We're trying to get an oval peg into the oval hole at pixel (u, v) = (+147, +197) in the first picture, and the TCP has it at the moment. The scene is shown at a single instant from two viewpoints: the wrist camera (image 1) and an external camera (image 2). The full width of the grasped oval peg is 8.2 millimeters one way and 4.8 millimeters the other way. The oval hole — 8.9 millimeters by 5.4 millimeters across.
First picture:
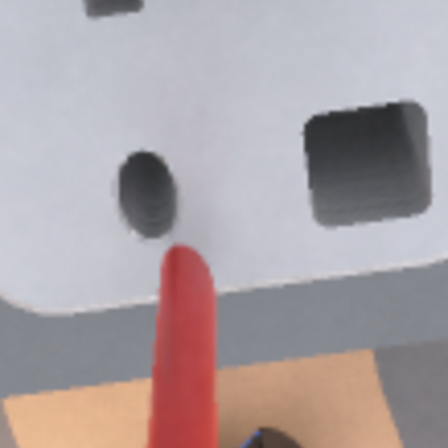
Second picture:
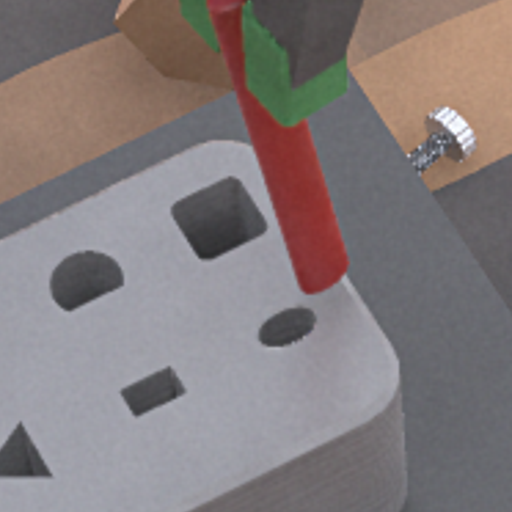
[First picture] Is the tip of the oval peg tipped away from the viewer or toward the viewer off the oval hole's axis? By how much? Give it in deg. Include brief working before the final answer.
If it were straight, the oval peg would be seen about 26° from end-on
It's seen about 20° from end-on
Its back end leans 26 - 20 = 6° toward the viewer, so its tip points away from the viewer
Answer: away, 6°

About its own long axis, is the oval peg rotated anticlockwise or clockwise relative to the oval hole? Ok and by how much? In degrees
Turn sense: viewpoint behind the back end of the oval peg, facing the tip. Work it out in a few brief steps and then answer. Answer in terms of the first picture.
Across its tip, its midline runs from (168, 288) to (208, 277)
Matched to the oval hole, that would run from (167, 286) to (208, 280)
So it's rolled about 8° anticlockwise
Answer: anticlockwise, 8°

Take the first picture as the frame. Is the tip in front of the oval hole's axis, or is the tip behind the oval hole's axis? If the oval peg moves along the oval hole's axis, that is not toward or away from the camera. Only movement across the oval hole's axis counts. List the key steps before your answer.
The first picture: tip at (188, 283), oval hole at (147, 197)
The second picture: tip at (324, 275), oval hole at (286, 325)
Let g be the gap along the axis, d the offset away from the first picture's camera, and s the offset to the right in the first picture
s ≈ 3.9 mm
In the first picture it looks 7.7 mm out along the axis: 0.39 g + 0.92 d - 0.03 s = 7.7
In the second picture it looks 6.3 mm out along the axis: 0.52 g + 0.18 d + 0.83 s = 6.3
Solving: g = 3.5 mm, d = 7.0 mm
Answer: behind
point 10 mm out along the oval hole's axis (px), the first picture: (145, 242)
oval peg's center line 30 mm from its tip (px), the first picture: (183, 416)
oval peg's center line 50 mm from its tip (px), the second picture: (265, 88)
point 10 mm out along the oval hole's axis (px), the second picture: (282, 288)
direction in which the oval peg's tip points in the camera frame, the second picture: [0.17, 0.39, 0.91]
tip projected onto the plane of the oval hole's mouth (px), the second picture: (325, 288)
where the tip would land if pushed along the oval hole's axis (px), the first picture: (188, 267)
